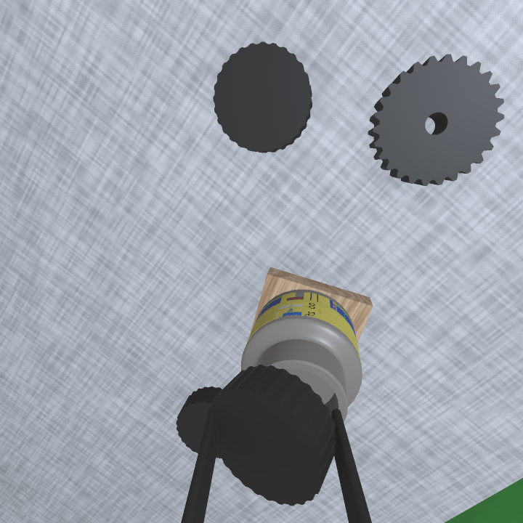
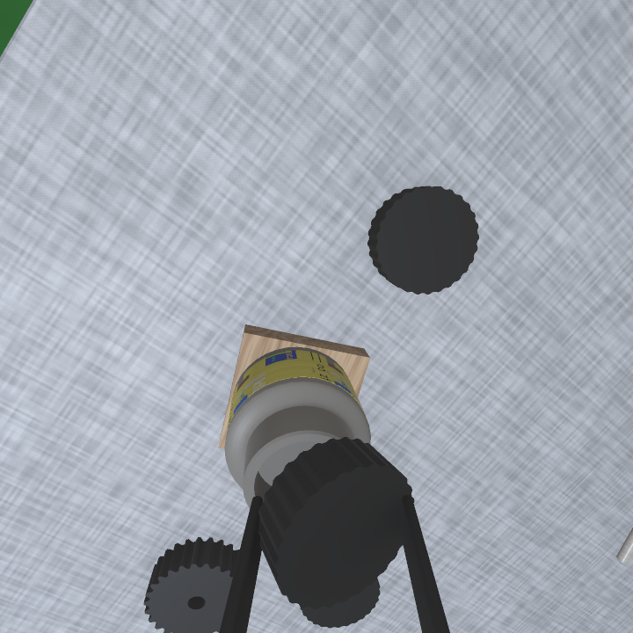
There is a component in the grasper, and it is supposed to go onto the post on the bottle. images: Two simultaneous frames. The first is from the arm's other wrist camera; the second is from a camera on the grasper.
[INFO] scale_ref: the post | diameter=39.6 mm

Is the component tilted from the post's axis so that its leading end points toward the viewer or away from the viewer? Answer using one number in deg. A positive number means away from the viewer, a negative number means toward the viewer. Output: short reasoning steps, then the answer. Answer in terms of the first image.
Leading end at (279,418)
10 mm back along its center line: (266,438)
If it were straight, that would be at (275,440)
The difference has a component of 0.9 px away from the viewer
At about 2.27 px/mm, that's 0.9 / 2.27 = 0.4 mm
Its rear end leans asin(0.4 / 10) = 2° that way, so its leading end points toward the viewer
Answer: -2
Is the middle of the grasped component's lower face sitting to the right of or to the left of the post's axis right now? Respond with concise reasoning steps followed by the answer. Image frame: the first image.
Leading end at (279,418), post at (296,404)
Gap along the axis ≈ 8.6 mm
Pushed straight on, it lands at (281,402)
Its miss has a component of 14.9 px to the left
Scale that way ≈ 2.55 px/mm
Offset = 14.9 / 2.55 = 5.8 mm
Answer: left
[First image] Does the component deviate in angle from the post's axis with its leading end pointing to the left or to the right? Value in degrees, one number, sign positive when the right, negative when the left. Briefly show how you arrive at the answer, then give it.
Leading end at (279,418)
10 mm back along its center line: (266,438)
If it were straight, that would be at (275,440)
The difference has a component of 9.9 px to the left
At about 2.91 px/mm, that's 9.9 / 2.91 = 3.4 mm
Its rear end leans asin(3.4 / 10) = 20° that way, so its leading end points to the right
Answer: 20
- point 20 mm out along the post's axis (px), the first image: (292,446)
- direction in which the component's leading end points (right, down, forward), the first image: [0.49, -0.27, 0.83]
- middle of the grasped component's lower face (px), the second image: (326,503)
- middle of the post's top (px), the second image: (304,484)
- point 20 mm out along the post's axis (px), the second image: (311,534)
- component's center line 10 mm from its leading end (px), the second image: (342,526)
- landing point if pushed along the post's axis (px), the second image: (322,484)
